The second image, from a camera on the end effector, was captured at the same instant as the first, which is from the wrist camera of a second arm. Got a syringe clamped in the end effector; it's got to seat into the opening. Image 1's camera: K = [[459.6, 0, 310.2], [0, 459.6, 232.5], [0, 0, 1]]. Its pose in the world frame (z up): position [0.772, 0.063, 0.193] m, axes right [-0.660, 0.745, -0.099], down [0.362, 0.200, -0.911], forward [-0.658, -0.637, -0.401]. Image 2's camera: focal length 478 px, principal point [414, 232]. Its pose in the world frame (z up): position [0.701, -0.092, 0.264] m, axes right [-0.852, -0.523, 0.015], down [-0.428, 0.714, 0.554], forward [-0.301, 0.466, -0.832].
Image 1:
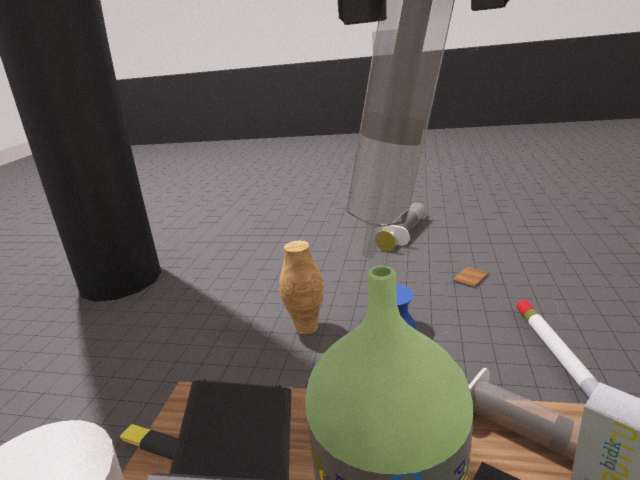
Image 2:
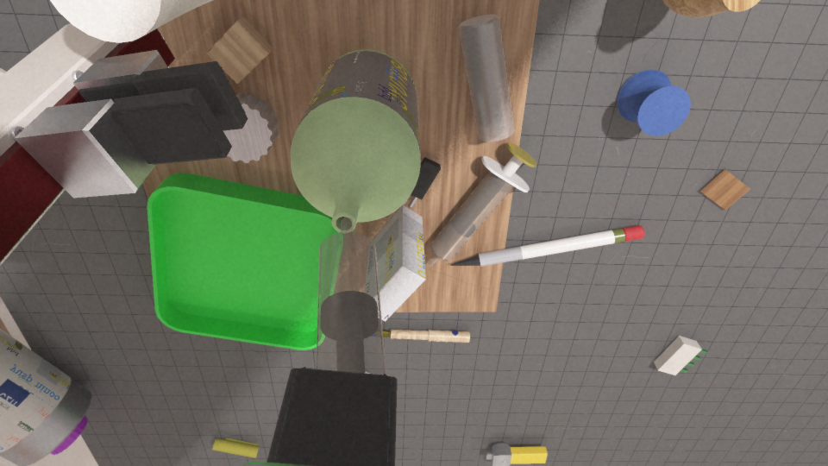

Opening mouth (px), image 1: [381, 271]
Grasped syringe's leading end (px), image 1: [368, 256]
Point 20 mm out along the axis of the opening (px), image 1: [378, 208]
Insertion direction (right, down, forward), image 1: [0.10, 0.91, 0.40]
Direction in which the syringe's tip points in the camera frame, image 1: [-0.13, 0.93, 0.34]
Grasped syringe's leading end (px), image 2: [347, 221]
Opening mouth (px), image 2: [343, 223]
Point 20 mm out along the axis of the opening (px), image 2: [336, 258]
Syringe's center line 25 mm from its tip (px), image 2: [348, 280]
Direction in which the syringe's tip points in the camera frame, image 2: [-0.11, -0.72, 0.69]
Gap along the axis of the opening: 4.2 mm
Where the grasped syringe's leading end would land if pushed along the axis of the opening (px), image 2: [348, 214]
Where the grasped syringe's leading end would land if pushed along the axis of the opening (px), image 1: [369, 268]

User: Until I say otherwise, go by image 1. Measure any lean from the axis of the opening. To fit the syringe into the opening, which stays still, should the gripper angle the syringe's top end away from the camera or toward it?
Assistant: Angle the top end 5 degrees toward the camera.

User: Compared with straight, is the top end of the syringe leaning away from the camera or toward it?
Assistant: Away

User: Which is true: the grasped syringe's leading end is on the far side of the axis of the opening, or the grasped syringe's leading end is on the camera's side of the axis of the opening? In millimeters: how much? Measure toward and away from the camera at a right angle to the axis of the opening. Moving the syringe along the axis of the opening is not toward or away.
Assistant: 2.0 mm to the far side

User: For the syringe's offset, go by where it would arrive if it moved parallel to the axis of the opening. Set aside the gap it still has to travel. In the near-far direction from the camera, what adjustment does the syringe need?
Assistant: Move it nearer the camera.

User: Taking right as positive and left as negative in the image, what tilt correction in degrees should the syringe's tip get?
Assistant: 13°

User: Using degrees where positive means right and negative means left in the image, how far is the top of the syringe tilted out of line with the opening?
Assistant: 13°

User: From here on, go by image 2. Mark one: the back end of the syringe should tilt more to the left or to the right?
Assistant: left
